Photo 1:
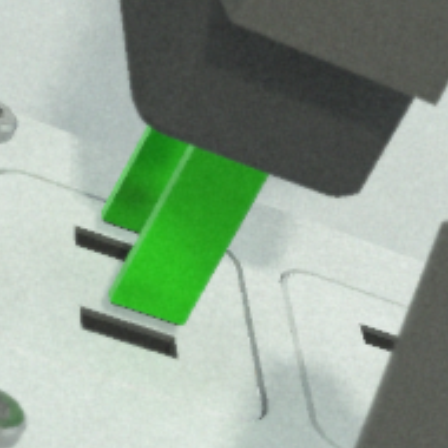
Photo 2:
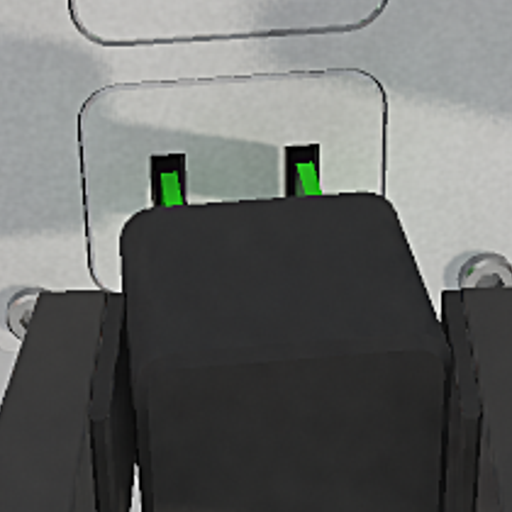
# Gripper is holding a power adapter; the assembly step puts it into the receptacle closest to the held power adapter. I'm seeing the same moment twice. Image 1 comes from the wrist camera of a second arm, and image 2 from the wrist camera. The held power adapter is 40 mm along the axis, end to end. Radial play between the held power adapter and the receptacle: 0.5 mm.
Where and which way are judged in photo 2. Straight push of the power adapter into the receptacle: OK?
Yes. It's lined up and straight, so slide it straight in.
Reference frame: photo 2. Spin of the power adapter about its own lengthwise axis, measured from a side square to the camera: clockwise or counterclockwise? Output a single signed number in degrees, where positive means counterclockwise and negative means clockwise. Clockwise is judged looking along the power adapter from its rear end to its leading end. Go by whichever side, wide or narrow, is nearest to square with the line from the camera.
-10
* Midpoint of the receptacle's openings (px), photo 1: x=124, y=290
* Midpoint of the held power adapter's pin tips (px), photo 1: x=139, y=270
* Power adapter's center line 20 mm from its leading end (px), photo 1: x=249, y=71
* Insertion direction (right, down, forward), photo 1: [-0.52, 0.81, 0.29]
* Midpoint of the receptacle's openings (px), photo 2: x=235, y=187
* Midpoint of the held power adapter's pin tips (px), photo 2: x=237, y=195
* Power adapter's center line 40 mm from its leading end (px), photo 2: x=297, y=454
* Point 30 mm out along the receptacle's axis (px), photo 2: x=276, y=365
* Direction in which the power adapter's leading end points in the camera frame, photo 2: [-0.11, -0.50, 0.86]
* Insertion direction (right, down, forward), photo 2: [-0.11, -0.50, 0.86]
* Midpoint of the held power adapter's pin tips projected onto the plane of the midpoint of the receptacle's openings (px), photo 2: x=234, y=184
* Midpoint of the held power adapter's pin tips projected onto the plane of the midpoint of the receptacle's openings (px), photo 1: x=128, y=291
